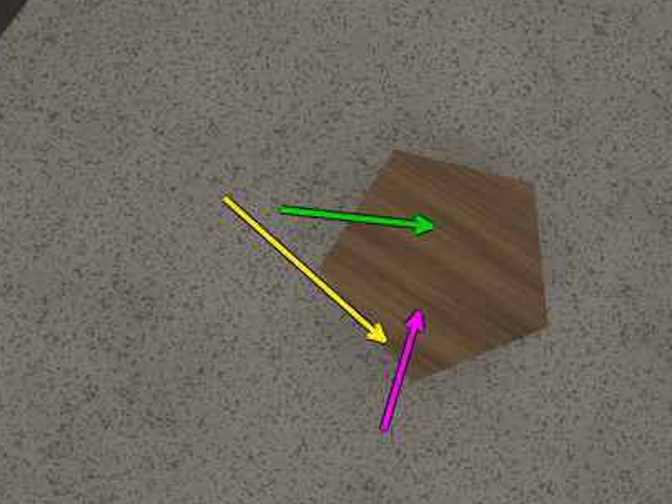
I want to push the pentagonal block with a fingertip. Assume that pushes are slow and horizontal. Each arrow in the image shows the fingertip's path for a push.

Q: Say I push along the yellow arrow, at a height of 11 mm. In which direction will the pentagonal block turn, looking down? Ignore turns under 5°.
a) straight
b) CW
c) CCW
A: c
